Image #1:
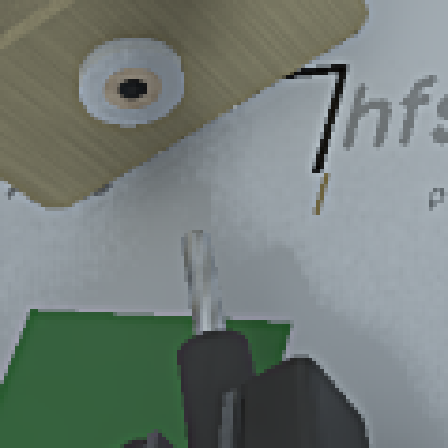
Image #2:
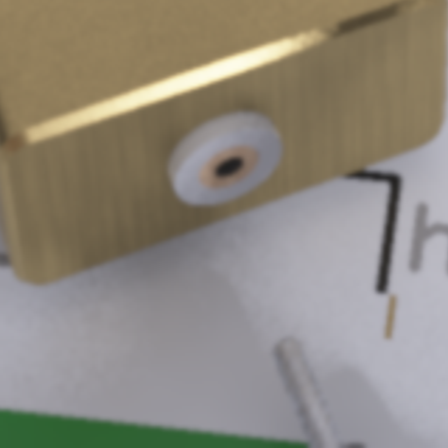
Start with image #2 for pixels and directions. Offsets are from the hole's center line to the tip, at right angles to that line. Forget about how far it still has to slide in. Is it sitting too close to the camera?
No
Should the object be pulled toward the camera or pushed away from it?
pulled
